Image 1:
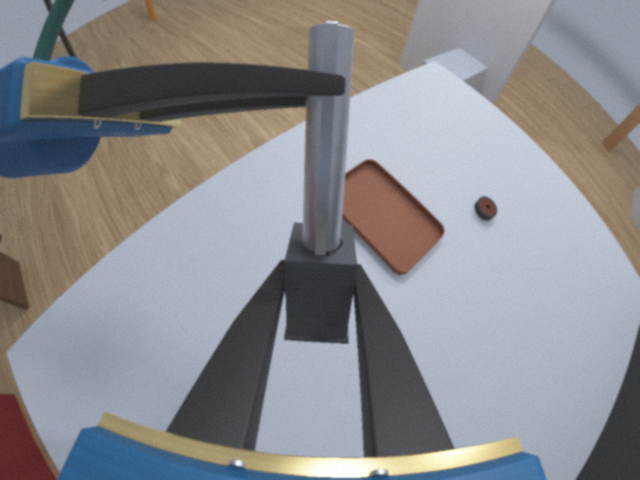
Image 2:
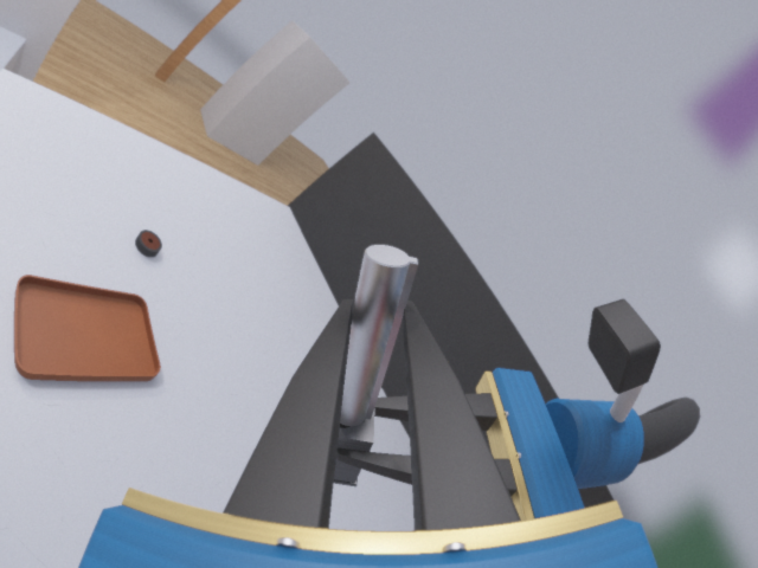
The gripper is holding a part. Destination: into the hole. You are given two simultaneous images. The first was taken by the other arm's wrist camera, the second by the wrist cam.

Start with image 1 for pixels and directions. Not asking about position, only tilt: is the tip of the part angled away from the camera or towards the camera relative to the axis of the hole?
Towards
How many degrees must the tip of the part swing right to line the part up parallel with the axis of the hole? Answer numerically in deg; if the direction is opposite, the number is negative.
0
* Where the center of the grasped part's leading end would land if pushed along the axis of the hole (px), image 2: x=348, y=415
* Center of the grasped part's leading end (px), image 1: x=321, y=243
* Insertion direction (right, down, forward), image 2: [-0.25, 0.84, 0.49]
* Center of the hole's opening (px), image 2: x=340, y=412
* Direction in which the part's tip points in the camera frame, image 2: [-0.20, 0.84, 0.50]
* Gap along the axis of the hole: 1 mm
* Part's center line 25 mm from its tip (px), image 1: x=323, y=194
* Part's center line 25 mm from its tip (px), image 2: x=356, y=384
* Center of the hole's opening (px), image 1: x=322, y=241
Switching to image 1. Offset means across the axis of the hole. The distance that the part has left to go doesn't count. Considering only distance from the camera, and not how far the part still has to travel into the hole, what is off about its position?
It is too close to the camera
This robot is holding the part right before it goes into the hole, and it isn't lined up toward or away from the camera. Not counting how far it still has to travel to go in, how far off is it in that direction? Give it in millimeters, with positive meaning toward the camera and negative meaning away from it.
+5 mm
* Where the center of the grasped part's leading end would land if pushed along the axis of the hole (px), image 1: x=320, y=245
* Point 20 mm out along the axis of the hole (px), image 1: x=324, y=204
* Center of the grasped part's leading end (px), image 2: x=349, y=413
